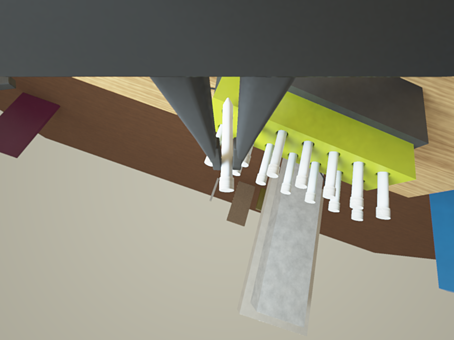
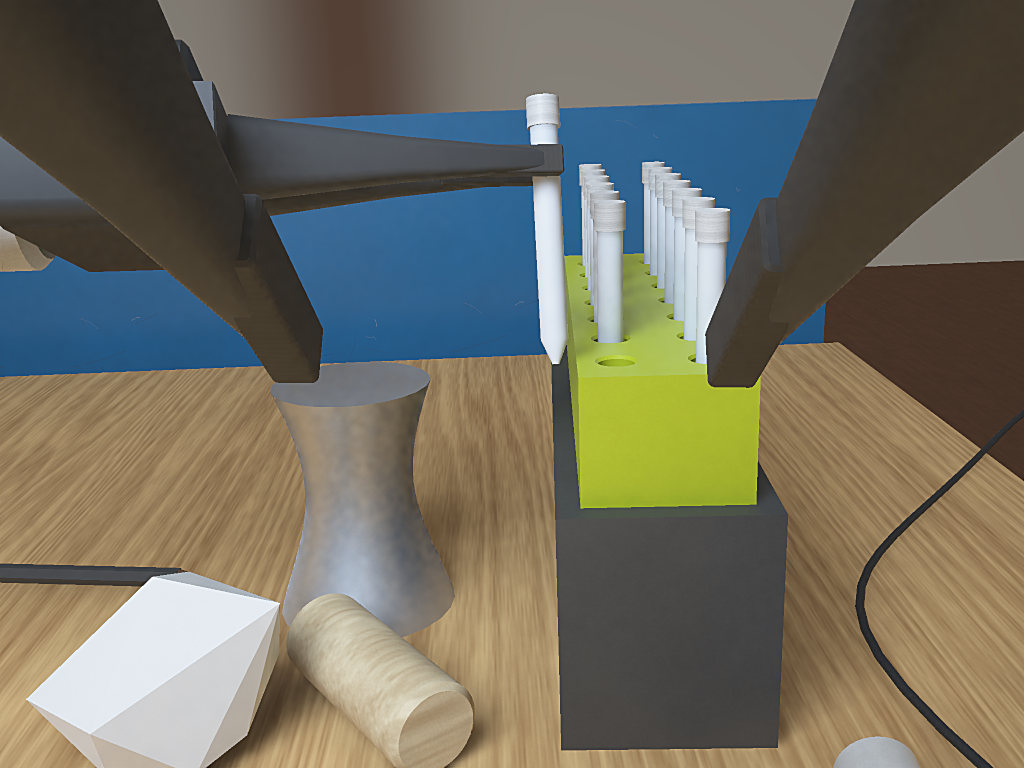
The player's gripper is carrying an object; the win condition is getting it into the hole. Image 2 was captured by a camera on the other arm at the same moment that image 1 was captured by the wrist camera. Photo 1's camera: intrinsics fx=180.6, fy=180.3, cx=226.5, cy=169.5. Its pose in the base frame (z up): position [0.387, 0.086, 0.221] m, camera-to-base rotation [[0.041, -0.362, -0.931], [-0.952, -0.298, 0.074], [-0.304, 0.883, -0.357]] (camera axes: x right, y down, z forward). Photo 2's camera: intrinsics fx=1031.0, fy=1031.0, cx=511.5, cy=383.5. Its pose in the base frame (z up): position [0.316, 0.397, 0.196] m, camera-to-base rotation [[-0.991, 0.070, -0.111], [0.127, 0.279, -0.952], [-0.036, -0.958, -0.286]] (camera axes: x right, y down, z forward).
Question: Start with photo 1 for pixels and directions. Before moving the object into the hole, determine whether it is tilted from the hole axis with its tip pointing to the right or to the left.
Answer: left
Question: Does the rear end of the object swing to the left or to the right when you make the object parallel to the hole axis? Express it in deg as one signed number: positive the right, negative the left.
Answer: -17
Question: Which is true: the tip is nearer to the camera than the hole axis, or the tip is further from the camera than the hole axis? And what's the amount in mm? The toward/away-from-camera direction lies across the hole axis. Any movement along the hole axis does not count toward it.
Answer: 17 mm nearer
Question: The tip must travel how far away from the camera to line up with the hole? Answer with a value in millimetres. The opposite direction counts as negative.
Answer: 17
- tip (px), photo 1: (228, 98)
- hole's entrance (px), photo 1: (228, 112)
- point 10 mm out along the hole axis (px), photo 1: (224, 121)
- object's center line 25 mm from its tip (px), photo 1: (227, 124)
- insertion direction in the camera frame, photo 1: [0.30, -0.88, 0.36]
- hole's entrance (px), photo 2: (616, 360)
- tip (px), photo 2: (555, 364)
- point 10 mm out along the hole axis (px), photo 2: (616, 327)
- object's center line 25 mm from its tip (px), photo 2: (551, 277)
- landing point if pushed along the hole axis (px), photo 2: (555, 365)
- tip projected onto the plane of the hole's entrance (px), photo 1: (228, 98)
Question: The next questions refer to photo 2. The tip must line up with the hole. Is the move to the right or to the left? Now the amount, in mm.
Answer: 18 mm right
